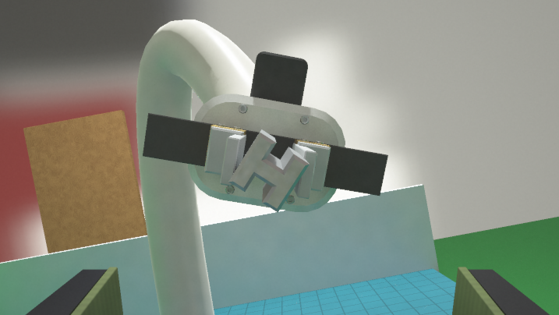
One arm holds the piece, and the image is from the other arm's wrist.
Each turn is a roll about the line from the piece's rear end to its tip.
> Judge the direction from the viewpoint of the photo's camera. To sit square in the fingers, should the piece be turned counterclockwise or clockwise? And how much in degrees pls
counterclockwise, 23°
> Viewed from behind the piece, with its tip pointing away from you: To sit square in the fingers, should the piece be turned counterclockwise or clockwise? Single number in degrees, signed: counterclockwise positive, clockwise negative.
-23
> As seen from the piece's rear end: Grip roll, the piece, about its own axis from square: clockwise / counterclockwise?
counterclockwise
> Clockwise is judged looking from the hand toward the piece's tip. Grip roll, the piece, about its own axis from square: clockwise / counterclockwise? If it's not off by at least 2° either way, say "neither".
counterclockwise
